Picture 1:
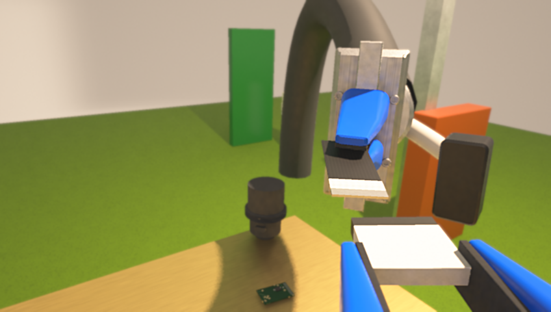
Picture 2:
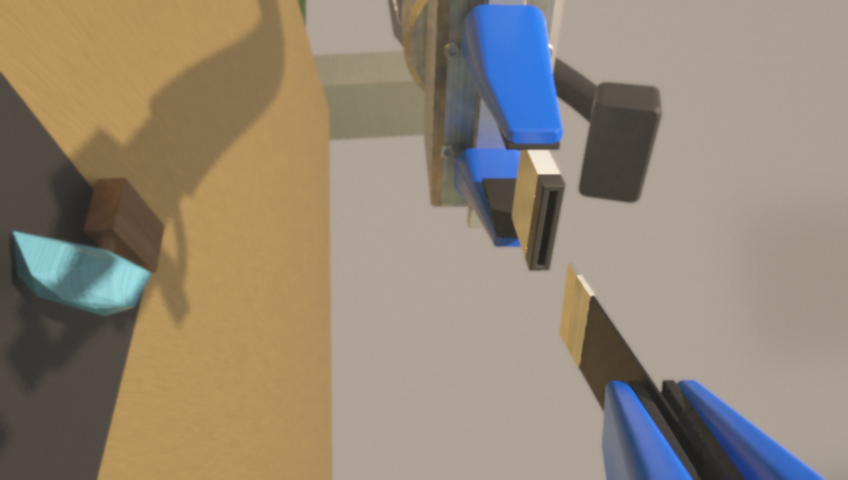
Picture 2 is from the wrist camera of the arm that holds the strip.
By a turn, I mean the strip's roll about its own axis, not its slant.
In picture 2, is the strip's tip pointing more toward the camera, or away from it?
Away
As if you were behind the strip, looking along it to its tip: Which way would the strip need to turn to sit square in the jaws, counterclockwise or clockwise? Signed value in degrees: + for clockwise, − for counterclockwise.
0
